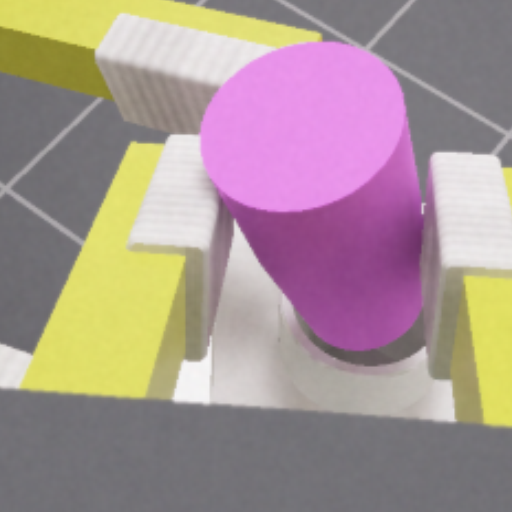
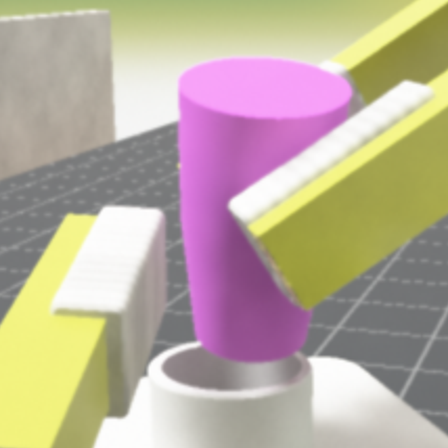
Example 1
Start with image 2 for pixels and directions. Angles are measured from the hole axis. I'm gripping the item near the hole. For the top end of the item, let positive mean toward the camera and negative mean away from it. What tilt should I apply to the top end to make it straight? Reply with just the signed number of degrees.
-13.8

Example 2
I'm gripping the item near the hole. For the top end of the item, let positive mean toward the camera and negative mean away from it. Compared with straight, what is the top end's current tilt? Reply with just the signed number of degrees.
13.8

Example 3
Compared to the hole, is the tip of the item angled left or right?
Left.

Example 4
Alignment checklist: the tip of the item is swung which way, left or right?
left

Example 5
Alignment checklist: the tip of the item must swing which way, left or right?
right

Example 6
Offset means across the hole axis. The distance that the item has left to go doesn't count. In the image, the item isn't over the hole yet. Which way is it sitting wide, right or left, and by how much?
Right, 2.7 mm

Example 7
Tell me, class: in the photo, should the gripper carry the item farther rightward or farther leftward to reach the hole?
It should carry it farther leftward.

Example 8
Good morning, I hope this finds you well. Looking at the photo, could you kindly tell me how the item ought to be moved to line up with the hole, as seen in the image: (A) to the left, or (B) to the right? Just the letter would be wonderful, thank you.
A
